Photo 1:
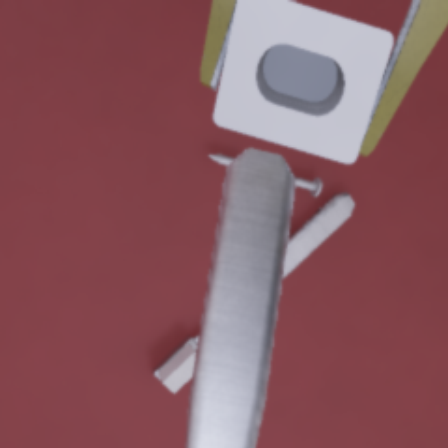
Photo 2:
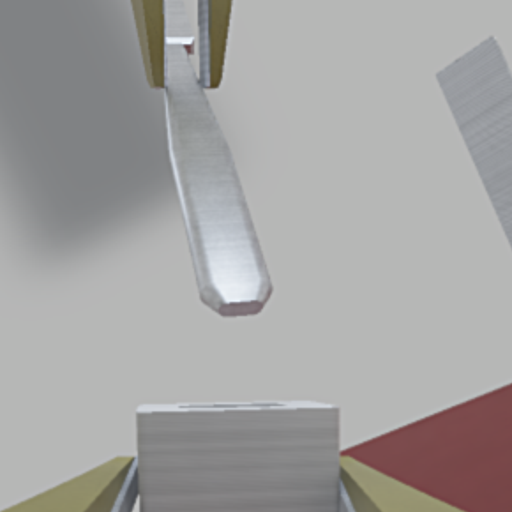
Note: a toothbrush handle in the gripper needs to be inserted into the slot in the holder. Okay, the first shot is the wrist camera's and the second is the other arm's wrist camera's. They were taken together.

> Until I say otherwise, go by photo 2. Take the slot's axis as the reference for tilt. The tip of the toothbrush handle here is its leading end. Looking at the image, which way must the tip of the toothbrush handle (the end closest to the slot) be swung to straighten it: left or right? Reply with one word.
left
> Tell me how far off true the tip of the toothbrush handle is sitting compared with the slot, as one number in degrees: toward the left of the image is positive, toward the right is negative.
-9°
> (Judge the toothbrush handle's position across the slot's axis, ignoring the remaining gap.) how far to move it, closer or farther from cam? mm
closer, 12 mm
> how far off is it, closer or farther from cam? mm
farther, 12 mm
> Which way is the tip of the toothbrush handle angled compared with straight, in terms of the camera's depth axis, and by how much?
Toward the camera, 42°
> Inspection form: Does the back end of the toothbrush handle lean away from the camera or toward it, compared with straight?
The back end leans 42° away from the camera.
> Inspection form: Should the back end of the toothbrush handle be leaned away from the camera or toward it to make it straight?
The back end should be leaned 42° toward the camera.
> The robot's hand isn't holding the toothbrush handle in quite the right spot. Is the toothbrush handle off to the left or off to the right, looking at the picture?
It's off to the right.
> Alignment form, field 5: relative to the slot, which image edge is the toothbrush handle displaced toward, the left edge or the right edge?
Right edge
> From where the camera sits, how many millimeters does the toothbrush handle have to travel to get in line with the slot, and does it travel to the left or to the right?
2 mm, to the left
